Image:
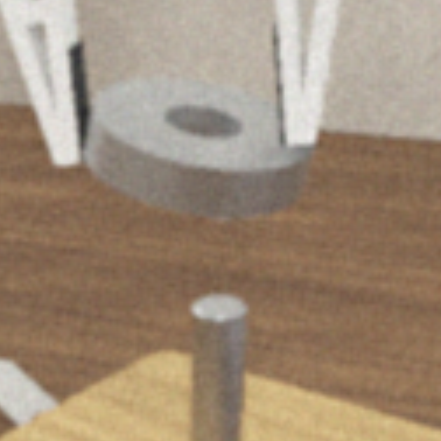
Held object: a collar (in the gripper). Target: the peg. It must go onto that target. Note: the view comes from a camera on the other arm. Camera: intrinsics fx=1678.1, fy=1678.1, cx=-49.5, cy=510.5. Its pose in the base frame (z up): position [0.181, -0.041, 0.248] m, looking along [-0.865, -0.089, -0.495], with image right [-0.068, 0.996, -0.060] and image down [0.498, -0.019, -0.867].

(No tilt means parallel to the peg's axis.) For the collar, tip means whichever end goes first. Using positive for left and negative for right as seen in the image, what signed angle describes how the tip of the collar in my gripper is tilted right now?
11°
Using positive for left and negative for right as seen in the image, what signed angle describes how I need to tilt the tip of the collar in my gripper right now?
-11°
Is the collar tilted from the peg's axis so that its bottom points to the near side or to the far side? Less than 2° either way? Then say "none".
far side
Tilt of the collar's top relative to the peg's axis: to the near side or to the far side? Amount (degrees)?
near side, 5°
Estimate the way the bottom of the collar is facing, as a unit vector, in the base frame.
[-0.09, -0.18, -0.98]
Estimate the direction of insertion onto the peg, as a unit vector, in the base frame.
[0.00, 0.00, -1.00]
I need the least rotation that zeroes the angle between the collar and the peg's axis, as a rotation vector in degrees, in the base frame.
[10, -5, 0]
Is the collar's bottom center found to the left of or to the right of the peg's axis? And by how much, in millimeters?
left, 4.8 mm
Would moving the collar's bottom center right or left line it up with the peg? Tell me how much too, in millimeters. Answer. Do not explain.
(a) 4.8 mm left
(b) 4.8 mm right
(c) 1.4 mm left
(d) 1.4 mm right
b
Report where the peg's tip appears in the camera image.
[219, 304]
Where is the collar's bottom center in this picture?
[193, 169]
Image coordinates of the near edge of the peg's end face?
[219, 313]
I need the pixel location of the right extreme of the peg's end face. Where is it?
[242, 304]
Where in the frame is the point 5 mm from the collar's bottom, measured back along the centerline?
[199, 141]
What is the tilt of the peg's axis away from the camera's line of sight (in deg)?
67°
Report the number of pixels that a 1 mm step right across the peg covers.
5.8
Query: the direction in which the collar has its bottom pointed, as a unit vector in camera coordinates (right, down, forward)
[-0.11, 0.81, 0.58]
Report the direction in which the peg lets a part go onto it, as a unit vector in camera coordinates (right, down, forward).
[0.06, 0.87, 0.49]
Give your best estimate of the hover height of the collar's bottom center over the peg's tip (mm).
25.2 mm
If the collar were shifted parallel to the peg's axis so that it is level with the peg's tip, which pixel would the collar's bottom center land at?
[191, 309]
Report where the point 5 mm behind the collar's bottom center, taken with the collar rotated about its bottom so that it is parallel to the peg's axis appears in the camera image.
[193, 140]
